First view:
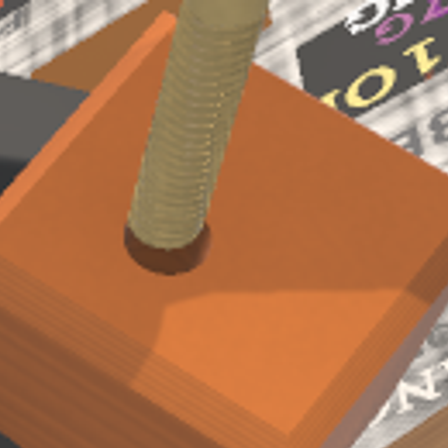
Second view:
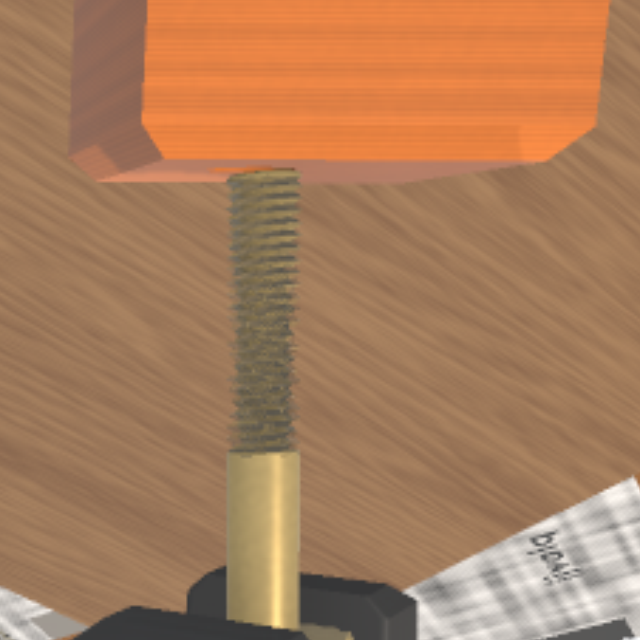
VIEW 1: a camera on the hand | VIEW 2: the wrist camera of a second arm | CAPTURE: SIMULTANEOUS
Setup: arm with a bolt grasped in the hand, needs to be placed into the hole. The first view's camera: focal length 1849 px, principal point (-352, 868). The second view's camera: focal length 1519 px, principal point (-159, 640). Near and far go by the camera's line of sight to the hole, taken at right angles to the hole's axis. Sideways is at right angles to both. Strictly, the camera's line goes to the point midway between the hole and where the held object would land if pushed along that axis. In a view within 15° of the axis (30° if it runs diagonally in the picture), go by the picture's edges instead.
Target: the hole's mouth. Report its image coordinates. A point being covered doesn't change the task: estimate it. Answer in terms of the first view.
(167, 238)
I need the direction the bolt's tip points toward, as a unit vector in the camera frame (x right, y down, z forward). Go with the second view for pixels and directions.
[-0.04, -0.99, -0.16]
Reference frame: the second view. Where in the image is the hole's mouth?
(251, 169)
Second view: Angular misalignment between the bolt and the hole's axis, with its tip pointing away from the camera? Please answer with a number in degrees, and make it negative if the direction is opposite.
3
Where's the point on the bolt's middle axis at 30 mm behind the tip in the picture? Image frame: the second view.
(262, 622)
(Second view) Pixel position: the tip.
(264, 174)
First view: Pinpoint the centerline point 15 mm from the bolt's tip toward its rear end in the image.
(214, 42)
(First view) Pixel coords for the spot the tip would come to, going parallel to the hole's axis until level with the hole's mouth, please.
(164, 225)
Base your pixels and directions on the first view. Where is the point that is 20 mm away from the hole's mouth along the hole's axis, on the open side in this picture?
(249, 12)
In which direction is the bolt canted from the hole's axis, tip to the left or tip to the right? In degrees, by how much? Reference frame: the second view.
left, 4 degrees
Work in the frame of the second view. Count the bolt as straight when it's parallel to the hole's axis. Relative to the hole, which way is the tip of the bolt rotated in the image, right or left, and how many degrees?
Left, 4 degrees
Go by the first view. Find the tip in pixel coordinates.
(165, 222)
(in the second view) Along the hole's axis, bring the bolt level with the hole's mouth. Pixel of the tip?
(264, 169)
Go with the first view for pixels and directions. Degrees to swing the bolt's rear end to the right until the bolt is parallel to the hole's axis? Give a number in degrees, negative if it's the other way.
3
